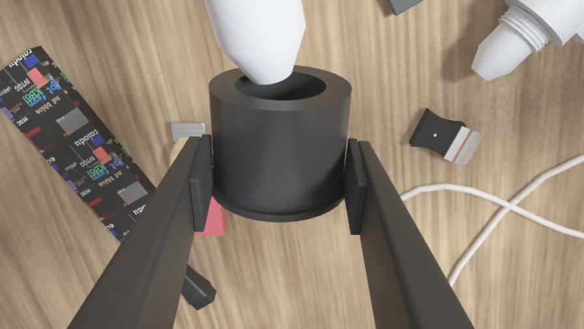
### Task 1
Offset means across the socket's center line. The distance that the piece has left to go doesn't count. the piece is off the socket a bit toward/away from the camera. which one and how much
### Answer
away, 3.3 mm
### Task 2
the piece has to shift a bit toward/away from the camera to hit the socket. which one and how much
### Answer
toward, 3.3 mm
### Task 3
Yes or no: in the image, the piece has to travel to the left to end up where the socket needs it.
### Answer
No
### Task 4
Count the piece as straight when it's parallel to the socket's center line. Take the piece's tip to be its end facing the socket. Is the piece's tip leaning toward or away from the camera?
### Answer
It's leaning away from the camera.
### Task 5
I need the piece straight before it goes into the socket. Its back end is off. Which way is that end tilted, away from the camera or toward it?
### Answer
Toward the camera.
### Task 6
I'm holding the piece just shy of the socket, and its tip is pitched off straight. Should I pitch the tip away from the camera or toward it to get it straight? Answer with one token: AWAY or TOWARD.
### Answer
TOWARD
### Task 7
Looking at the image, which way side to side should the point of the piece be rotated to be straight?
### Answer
Left
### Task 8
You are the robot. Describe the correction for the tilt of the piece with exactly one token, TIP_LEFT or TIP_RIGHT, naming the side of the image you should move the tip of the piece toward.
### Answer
TIP_LEFT
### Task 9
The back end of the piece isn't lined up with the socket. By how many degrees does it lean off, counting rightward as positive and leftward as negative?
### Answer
-13°
